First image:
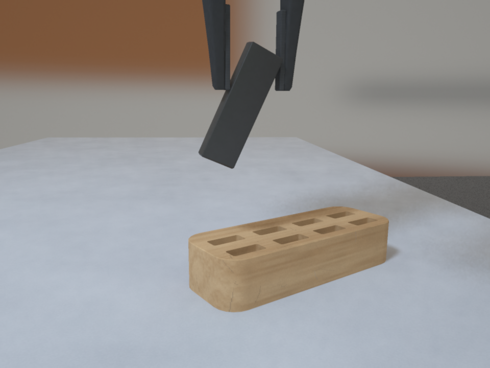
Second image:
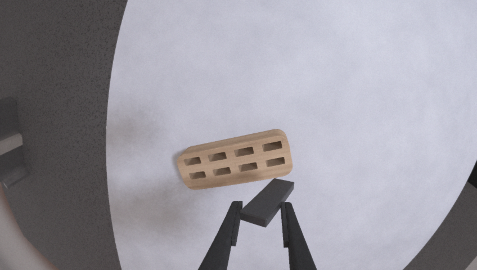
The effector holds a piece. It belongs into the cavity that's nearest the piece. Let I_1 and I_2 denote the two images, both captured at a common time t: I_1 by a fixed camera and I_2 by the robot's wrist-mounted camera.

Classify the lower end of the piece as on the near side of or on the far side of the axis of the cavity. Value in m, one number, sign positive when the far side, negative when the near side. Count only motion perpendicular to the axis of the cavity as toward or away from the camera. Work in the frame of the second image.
0.0016
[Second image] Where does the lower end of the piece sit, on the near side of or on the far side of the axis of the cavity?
far side
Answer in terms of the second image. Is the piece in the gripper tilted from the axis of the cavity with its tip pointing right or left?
right
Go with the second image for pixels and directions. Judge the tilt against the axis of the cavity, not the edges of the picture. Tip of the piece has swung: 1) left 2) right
2
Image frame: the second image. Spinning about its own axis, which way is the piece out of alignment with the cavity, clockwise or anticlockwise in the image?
It's out clockwise.
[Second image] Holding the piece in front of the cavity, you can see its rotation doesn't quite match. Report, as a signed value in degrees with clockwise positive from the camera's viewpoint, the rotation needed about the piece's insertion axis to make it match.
-12.6 degrees
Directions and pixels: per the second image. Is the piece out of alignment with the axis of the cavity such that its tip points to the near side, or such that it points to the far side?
far side
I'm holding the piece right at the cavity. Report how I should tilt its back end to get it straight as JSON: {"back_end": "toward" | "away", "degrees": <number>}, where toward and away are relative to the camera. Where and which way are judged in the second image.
{"back_end": "away", "degrees": 10.4}
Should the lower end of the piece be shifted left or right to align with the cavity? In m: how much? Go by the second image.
0.0048 m left
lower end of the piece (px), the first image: [215, 161]
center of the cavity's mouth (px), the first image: [226, 240]
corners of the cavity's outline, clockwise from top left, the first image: [206, 241], [237, 234], [246, 238], [214, 245]
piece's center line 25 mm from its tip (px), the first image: [237, 111]
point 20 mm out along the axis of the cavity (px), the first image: [226, 199]
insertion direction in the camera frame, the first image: [-0.01, 0.98, 0.20]
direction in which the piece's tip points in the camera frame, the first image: [-0.42, 0.90, 0.11]
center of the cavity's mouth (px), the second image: [275, 162]
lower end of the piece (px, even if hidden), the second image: [283, 183]
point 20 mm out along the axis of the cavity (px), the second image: [276, 171]
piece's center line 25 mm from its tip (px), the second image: [272, 197]
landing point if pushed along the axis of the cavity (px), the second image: [280, 162]
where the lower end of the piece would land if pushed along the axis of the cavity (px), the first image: [216, 240]
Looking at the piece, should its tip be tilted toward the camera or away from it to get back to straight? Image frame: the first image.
away
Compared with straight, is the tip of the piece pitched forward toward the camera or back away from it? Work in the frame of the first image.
The tip is pitched forward toward the camera.
